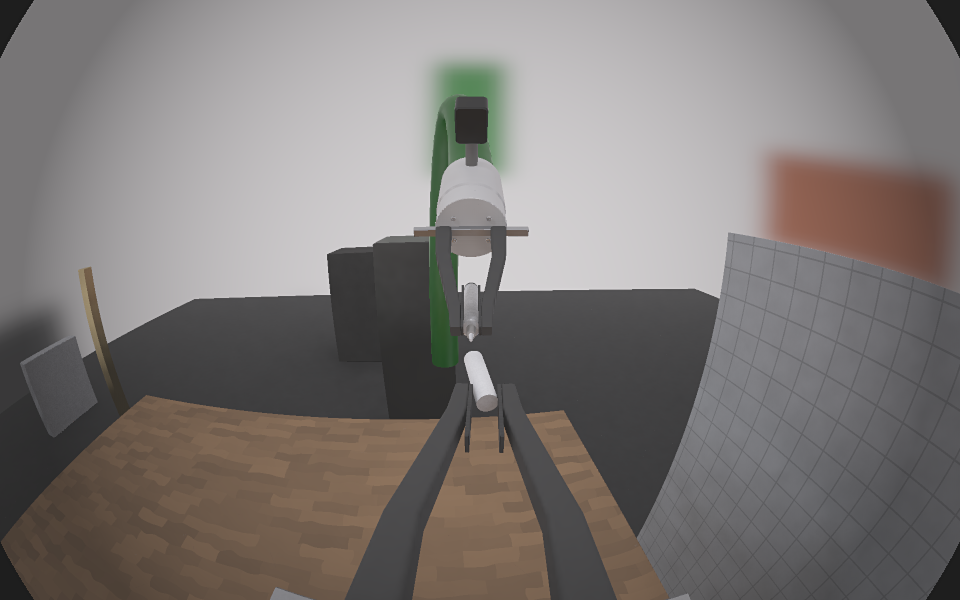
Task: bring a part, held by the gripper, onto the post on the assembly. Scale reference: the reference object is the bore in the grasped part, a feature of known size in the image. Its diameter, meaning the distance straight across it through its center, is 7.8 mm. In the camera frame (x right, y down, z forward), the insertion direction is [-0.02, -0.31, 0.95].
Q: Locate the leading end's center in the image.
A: (473, 358)

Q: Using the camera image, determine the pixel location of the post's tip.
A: (471, 340)

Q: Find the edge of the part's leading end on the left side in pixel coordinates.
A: (463, 359)

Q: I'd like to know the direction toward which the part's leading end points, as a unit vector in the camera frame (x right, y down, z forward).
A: [-0.19, -0.40, 0.90]

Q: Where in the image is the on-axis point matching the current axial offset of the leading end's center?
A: (471, 360)

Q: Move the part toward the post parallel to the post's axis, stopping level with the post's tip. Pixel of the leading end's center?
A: (472, 338)

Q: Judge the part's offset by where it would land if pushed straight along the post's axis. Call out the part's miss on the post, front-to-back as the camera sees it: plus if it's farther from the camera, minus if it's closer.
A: -1.2 mm

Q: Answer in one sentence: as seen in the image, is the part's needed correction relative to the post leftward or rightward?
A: Its needed correction is leftward.

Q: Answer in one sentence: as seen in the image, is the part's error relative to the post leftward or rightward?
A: Its error is rightward.

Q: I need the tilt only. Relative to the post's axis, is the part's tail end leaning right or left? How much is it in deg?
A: 9.7° right

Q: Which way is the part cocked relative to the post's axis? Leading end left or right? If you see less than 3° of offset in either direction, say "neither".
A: Left

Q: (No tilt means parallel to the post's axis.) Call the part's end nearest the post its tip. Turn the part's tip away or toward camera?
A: away

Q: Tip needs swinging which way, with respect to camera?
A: Away from the camera.
